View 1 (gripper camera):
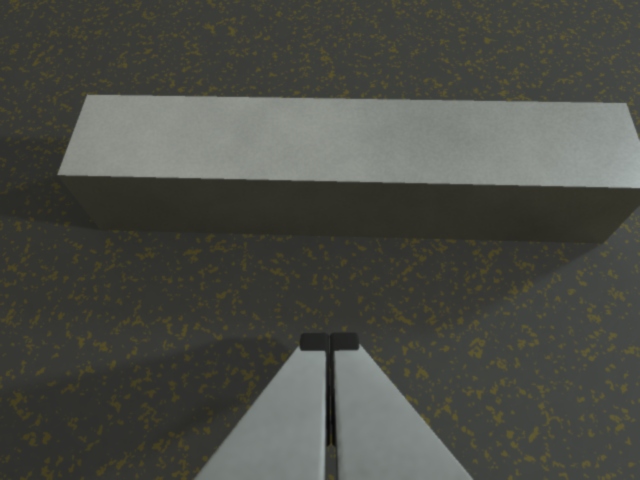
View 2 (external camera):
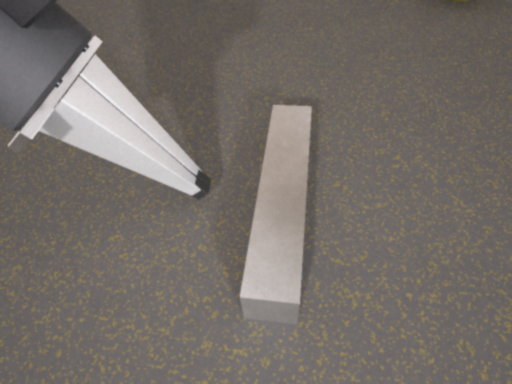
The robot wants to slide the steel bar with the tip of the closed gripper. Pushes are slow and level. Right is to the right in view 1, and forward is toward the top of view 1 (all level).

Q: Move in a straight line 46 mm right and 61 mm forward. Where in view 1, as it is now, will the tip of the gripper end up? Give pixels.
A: (469, 167)

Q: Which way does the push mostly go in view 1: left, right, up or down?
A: up

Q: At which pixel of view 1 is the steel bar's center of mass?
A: (348, 170)

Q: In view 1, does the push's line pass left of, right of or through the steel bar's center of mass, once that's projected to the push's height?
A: Right of it

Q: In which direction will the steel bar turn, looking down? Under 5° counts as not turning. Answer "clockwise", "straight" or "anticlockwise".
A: anticlockwise

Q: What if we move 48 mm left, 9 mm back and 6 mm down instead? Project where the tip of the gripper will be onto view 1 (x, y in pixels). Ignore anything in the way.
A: (151, 394)
